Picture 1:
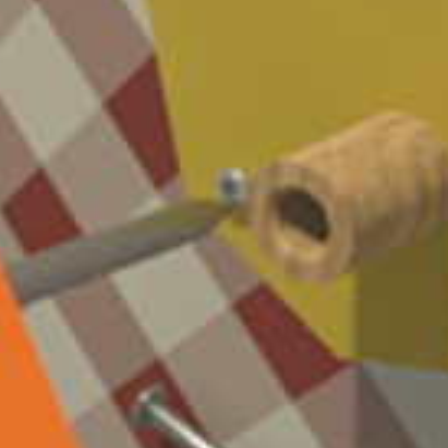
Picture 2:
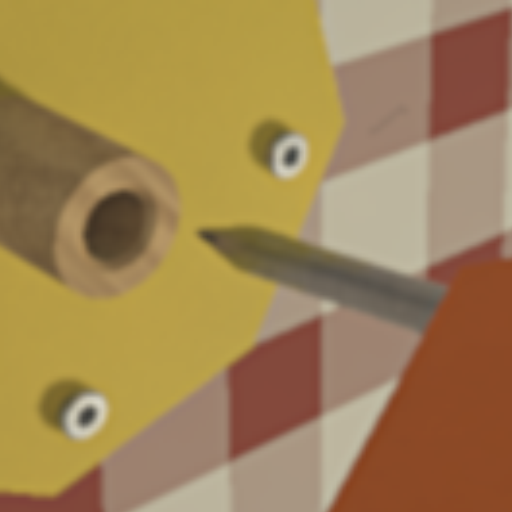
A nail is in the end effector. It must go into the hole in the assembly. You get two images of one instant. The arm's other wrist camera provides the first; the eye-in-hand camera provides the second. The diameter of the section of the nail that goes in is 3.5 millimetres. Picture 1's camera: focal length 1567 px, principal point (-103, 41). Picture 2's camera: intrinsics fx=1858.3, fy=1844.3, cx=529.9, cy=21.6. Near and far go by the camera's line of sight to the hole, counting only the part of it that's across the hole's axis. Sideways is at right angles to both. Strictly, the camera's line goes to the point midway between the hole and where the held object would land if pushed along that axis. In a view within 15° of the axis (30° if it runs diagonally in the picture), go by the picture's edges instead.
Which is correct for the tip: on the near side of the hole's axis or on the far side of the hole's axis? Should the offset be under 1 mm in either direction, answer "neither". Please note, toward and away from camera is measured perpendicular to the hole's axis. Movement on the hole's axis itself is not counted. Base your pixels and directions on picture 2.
far side
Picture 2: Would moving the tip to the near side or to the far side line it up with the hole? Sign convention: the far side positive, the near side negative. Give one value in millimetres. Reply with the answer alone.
-2.9
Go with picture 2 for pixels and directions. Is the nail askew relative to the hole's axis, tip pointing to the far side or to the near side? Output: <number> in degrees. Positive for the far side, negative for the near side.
0
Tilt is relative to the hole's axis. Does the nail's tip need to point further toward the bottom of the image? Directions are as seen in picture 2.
No
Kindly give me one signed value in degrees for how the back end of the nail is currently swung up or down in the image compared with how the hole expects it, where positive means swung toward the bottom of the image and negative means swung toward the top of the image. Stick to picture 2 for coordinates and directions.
-7°
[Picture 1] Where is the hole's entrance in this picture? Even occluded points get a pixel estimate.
(298, 223)
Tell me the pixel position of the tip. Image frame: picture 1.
(239, 201)
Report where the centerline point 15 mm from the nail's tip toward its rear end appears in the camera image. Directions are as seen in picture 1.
(102, 253)
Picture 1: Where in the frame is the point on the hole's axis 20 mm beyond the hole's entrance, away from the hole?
(138, 302)
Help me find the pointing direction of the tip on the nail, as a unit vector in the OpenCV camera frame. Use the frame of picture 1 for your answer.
[0.84, -0.22, 0.49]
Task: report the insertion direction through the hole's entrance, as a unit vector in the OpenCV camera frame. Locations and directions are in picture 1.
[0.77, -0.24, 0.59]
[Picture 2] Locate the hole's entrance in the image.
(119, 228)
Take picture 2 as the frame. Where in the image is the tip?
(198, 231)
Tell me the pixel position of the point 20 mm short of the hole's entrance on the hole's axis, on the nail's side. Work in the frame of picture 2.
(299, 326)
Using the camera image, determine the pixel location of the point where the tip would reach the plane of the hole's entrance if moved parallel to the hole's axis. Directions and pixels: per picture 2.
(161, 212)
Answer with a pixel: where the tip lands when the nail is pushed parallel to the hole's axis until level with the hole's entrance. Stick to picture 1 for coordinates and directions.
(273, 186)
